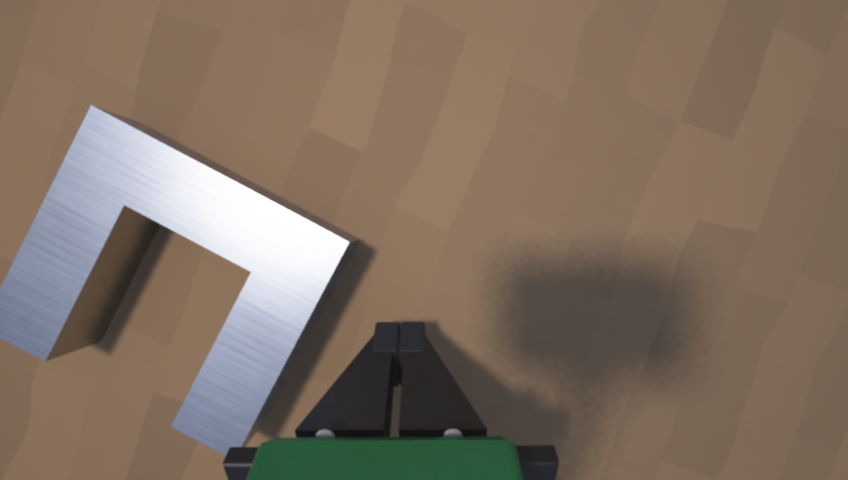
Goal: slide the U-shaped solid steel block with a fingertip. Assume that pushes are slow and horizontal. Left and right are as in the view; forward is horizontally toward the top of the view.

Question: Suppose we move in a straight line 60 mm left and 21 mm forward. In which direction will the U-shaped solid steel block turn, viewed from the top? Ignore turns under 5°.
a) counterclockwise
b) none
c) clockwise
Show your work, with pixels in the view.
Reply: The push goes from [400, 338] to [249, 287].
In the view, it goes mostly left.
The center of mass is at [192, 264].
The push's line passes through the center of mass.
Pushing left, through the center of mass, slides it with almost no turn.
Answer: b

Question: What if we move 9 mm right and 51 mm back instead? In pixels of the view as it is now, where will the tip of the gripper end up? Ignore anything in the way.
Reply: [423, 464]
